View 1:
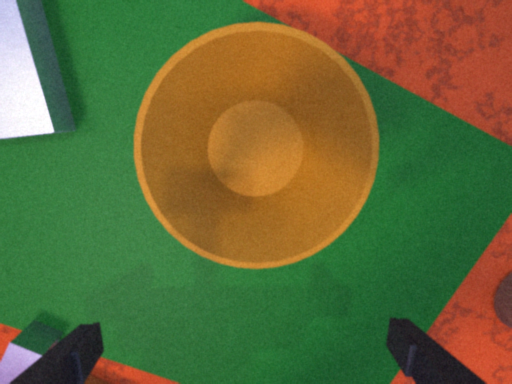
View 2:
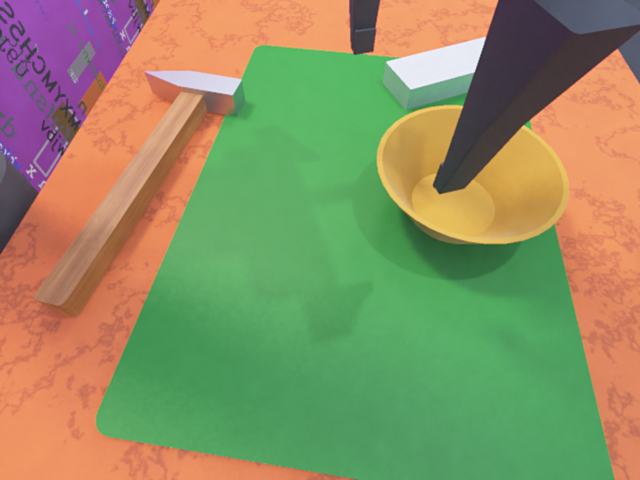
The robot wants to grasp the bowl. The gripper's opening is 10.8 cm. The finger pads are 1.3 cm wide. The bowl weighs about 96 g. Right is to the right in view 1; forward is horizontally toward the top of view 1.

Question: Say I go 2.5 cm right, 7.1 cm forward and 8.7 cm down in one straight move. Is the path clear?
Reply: No.
